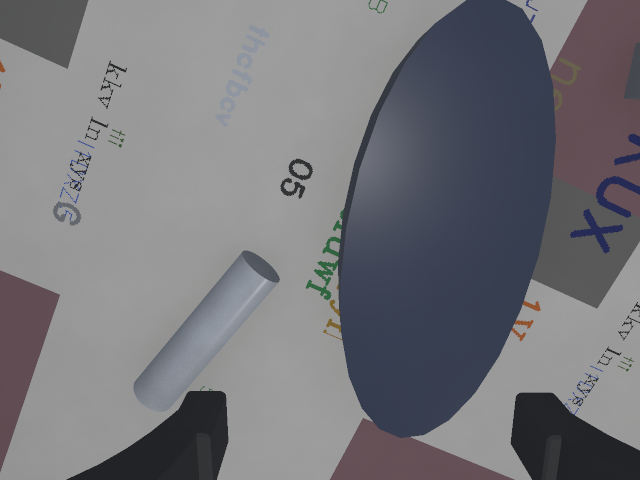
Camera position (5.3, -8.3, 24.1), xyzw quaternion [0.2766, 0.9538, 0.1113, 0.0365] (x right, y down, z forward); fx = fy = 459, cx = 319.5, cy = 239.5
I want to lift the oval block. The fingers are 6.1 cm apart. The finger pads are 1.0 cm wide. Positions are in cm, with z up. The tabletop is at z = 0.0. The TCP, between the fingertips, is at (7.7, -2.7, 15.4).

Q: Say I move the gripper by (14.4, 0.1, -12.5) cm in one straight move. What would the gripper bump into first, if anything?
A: Nothing

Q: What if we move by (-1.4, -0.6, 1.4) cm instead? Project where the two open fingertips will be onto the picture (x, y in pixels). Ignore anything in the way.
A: (257, 402) and (600, 404)

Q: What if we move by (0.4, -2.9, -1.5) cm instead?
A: (157, 294) and (416, 295)
